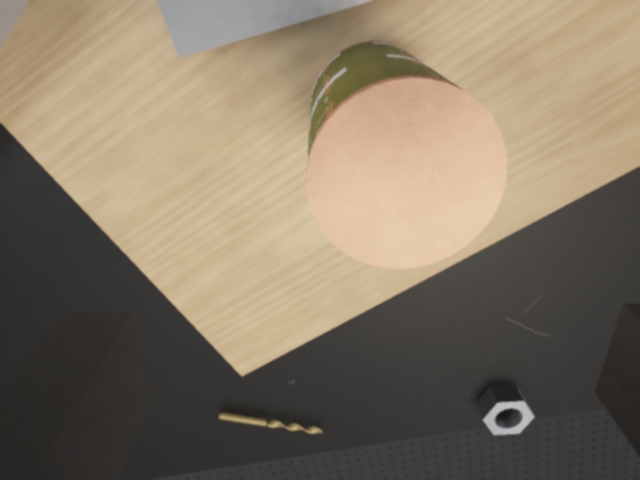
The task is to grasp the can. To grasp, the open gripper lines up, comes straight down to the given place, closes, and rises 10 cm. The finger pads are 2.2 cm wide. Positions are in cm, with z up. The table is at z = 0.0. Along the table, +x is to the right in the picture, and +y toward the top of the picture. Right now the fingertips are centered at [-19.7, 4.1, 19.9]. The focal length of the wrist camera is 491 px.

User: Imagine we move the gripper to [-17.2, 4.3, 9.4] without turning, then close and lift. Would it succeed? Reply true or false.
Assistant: true

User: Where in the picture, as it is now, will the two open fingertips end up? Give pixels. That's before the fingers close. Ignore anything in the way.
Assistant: [293, 169] and [528, 165]

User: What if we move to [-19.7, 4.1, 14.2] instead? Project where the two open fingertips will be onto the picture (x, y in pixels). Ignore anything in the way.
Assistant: [204, 227] and [504, 222]

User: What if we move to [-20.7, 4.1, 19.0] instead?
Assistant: [107, 324] and [531, 317]

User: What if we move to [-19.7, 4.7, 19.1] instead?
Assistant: [151, 301] and [591, 294]

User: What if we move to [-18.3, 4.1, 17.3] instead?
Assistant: [233, 282] and [604, 276]
